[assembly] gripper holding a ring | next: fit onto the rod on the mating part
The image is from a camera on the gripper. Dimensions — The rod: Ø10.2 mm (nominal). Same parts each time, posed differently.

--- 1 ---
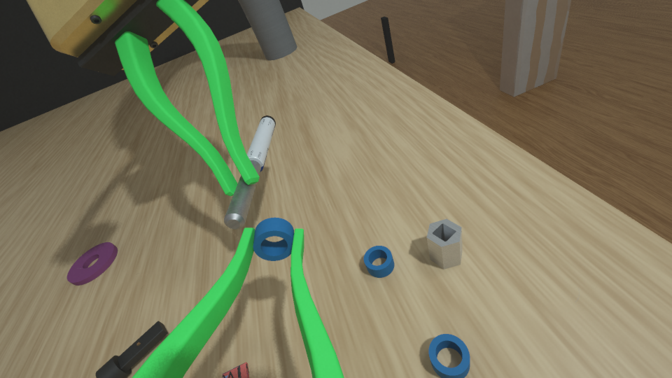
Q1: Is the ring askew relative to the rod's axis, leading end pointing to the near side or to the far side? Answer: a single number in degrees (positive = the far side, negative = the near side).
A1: 2
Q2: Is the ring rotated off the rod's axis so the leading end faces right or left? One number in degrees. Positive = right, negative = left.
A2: -5
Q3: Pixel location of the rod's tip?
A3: [233, 224]
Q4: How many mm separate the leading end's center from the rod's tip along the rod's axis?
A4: 5.2 mm

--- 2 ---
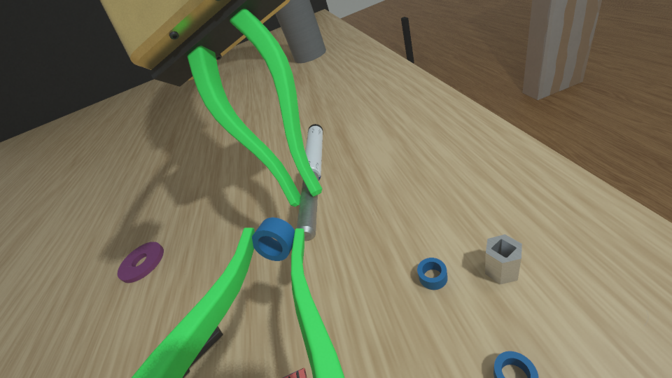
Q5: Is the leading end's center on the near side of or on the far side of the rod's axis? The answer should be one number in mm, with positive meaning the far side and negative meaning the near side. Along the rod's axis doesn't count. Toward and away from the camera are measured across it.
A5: -4.0
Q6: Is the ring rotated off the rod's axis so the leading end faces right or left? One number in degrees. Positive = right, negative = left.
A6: 16
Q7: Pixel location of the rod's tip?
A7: [305, 236]
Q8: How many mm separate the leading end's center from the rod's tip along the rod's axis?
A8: 4.1 mm

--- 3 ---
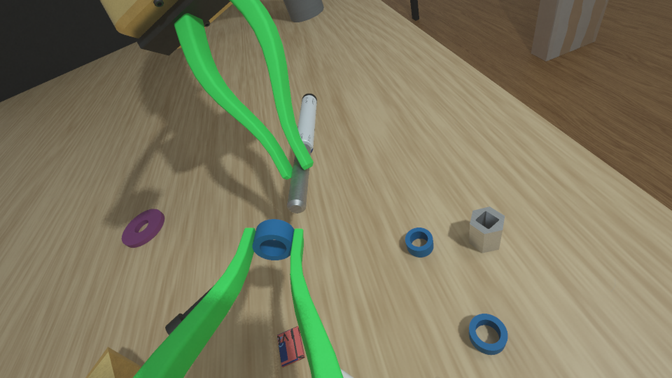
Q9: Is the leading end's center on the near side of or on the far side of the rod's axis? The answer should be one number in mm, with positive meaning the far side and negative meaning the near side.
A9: -0.1
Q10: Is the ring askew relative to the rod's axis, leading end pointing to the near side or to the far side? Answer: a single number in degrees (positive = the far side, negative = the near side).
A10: 0
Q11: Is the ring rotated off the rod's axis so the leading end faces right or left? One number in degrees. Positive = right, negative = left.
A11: -1
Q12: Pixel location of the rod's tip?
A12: [296, 209]
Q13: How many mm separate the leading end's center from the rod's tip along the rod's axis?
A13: 17.4 mm

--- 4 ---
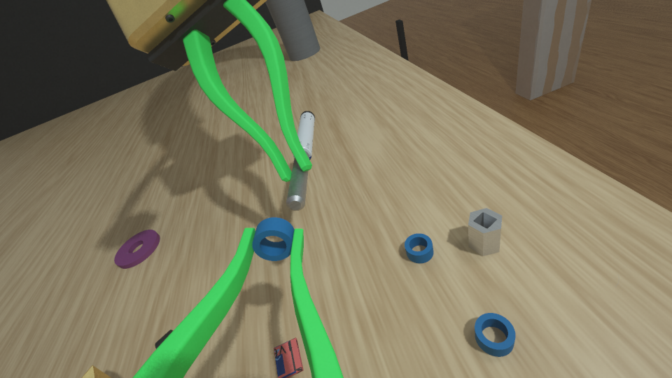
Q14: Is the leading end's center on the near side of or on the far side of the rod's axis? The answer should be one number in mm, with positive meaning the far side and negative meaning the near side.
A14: 3.6
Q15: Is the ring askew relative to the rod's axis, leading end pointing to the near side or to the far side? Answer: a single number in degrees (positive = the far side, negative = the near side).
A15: 2
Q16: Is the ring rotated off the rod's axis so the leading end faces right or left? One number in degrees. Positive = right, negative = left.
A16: -1
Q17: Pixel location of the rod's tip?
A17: [295, 205]
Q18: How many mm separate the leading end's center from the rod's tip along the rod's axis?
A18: 19.3 mm
